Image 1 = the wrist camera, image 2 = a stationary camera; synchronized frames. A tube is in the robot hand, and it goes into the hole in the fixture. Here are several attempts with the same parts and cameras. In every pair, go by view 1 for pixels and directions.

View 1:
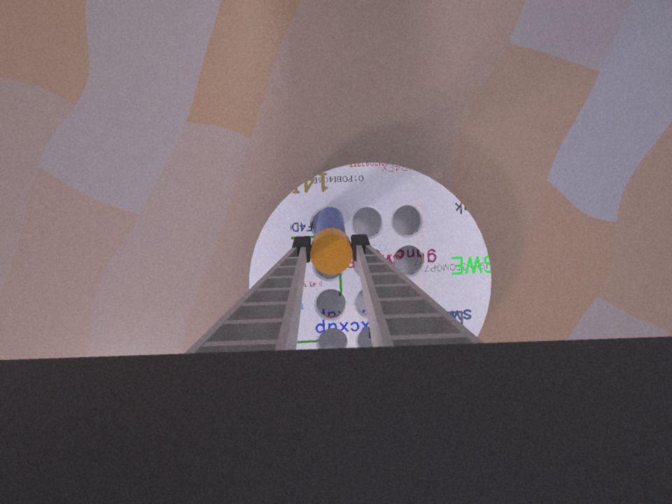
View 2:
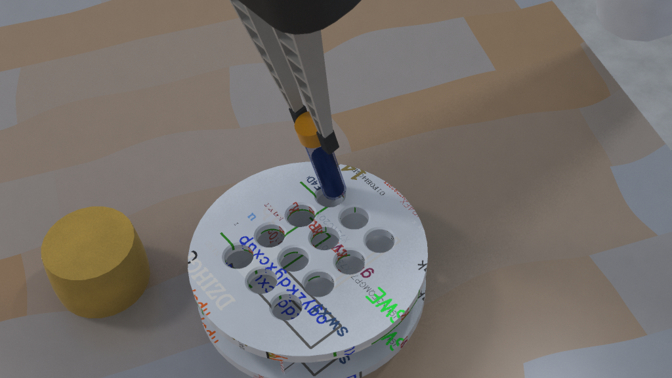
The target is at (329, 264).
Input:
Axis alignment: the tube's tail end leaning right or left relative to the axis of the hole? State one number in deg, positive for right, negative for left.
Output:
0

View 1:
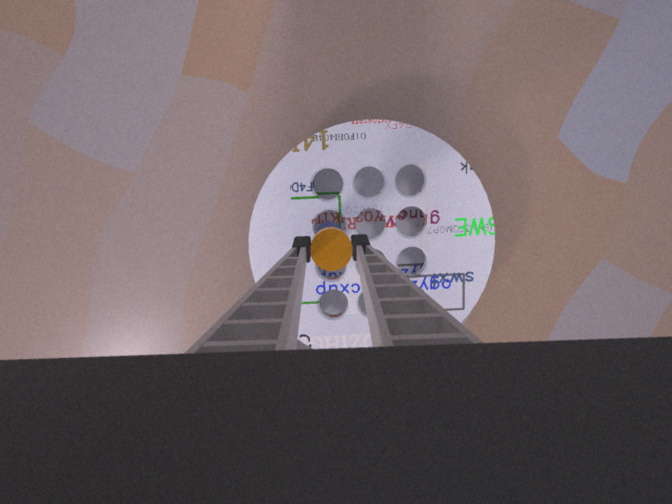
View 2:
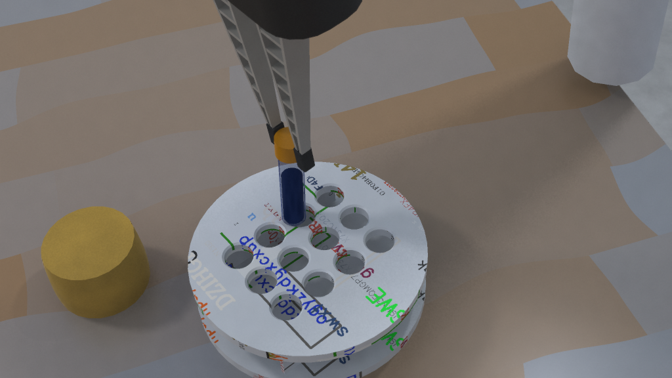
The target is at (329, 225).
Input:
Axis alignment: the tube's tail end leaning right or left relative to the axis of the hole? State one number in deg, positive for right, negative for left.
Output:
+1
